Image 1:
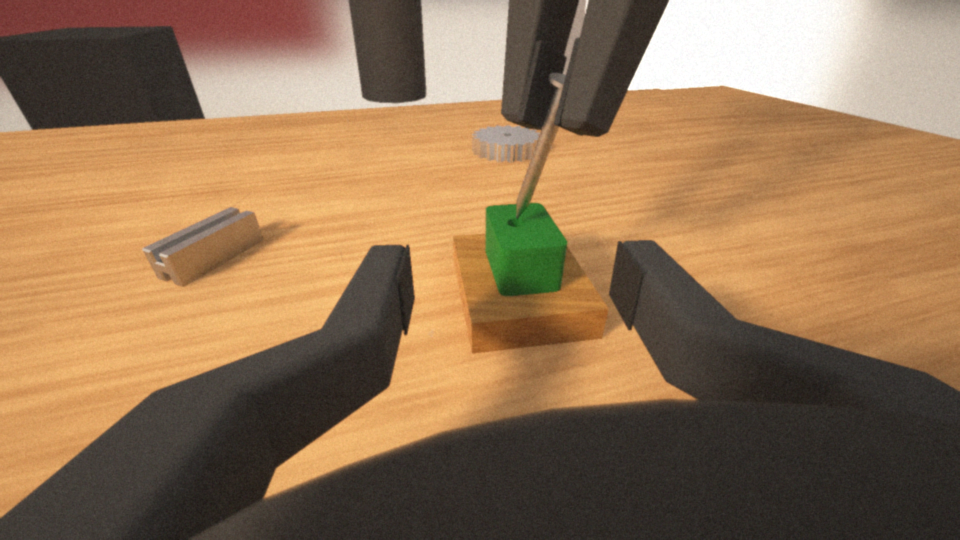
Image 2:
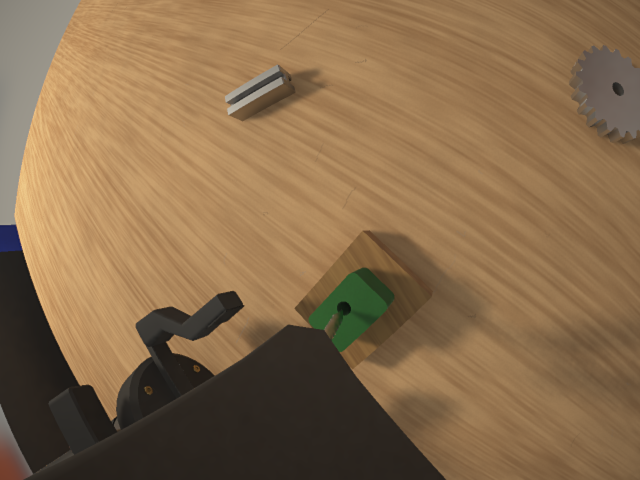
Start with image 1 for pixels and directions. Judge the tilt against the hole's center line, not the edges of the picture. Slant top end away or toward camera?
away

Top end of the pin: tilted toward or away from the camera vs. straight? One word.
toward

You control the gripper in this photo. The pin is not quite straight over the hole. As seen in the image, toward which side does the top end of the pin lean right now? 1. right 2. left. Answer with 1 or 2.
1
